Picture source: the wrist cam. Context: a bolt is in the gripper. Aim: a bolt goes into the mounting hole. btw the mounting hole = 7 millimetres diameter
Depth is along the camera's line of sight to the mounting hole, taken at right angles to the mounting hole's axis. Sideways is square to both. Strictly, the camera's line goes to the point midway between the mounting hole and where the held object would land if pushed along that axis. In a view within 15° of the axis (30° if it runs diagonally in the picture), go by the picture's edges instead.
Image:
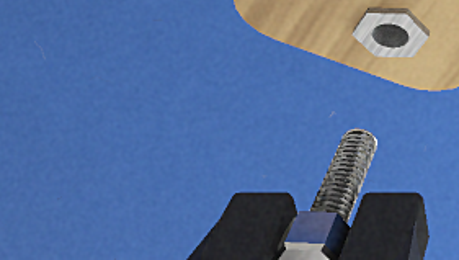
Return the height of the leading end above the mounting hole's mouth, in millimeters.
21.9 mm
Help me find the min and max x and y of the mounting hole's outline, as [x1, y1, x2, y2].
[371, 23, 409, 47]
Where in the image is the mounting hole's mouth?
(390, 36)
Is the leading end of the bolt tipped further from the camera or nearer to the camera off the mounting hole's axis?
Further
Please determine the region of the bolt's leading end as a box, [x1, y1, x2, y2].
[342, 127, 377, 153]
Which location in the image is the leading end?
(360, 140)
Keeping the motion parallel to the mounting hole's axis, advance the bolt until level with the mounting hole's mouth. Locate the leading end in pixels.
(389, 38)
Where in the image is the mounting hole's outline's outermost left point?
(372, 32)
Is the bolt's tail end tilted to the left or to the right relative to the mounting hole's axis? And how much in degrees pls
Left, 5°
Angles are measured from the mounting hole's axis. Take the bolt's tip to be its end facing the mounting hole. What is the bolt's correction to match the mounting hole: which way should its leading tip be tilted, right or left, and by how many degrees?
Left, 5 degrees
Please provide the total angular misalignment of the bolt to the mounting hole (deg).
12°
